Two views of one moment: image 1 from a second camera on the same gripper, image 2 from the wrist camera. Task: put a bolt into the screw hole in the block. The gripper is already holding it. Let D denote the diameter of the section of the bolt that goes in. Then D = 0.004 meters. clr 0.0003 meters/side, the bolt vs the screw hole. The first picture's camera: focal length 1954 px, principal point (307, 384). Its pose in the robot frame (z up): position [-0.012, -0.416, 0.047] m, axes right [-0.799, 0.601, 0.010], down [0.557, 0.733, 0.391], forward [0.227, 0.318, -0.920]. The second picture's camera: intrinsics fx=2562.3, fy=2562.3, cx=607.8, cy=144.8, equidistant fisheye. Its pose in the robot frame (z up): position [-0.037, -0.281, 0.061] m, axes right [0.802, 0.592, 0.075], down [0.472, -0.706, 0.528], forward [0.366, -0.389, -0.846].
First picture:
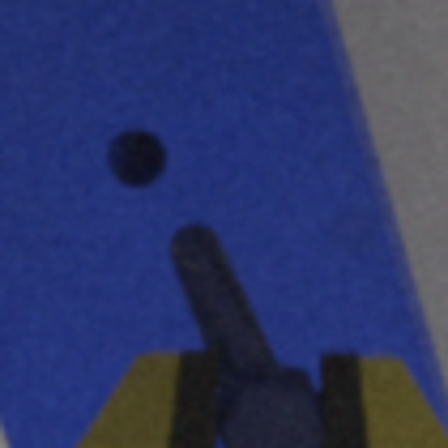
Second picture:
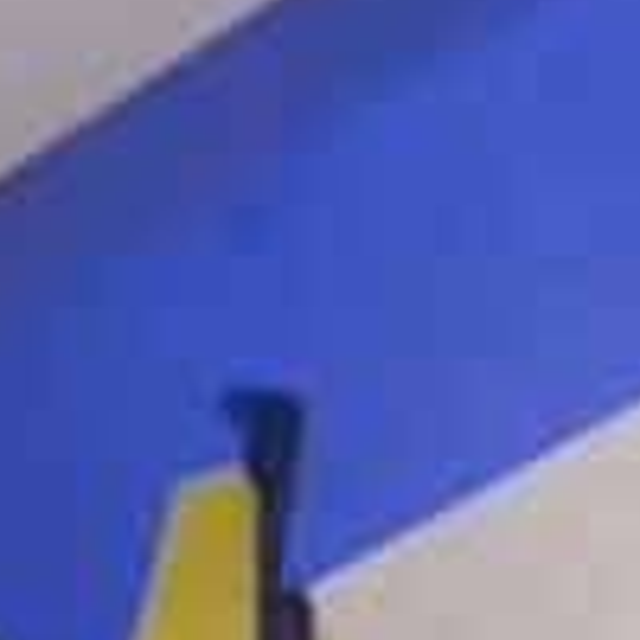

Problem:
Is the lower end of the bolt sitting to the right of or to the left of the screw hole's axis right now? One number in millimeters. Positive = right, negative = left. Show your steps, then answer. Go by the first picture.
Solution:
Tip at (194, 247), screw hole at (136, 158)
Gap along the axis ≈ 7.9 mm
Pushed straight in, it lands at (198, 214)
Its miss has a component of 71.6 px right
Scale that way ≈ 12.98 px/mm
Offset = 71.6 / 12.98 = 5.5 mm
So: 5.5
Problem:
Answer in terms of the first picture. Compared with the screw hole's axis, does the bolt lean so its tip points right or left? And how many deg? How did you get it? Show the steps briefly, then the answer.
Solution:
Tip at (194, 247)
30 mm back along its center line: (265, 412)
If it were straight, that would be at (173, 410)
The difference has a component of 91.3 px right
At about 16.63 px/mm, that's 91.3 / 16.63 = 5.5 mm
Its back end leans asin(5.5 / 30) = 11° that way, so its tip points left
So: Left, 11°
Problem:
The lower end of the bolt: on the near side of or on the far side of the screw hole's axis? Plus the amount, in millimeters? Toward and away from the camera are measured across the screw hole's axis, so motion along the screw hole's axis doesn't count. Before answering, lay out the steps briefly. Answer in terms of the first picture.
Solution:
The first picture: tip at (194, 247), screw hole at (136, 158)
The second picture: tip at (279, 411), screw hole at (250, 409)
Let g be the gap along the axis, d the offset away from the first picture's camera, and s the offset to the right in the first picture
s ≈ 5.5 mm
In the first picture it looks 5.3 mm out along the axis: 0.29 g + 0.95 d - 0.06 s = 5.3
In the second picture it looks 0.0 mm out along the axis: 0.61 g - 0.17 d - 0.77 s = 0.0
Solving: g = 7.9 mm, d = 3.5 mm
So: Far side, 3.5 mm
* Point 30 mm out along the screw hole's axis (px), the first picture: (102, 294)
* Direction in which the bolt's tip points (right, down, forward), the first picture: [-0.19, -0.39, 0.90]
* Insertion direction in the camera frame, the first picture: [-0.01, -0.39, 0.92]
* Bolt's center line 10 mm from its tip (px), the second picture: (268, 476)
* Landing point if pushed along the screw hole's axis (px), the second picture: (282, 347)
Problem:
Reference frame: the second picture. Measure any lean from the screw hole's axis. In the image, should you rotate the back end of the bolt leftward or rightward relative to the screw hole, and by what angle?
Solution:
Rightward, 4°
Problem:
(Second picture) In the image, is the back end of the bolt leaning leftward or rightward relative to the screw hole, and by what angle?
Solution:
Leftward, 4°
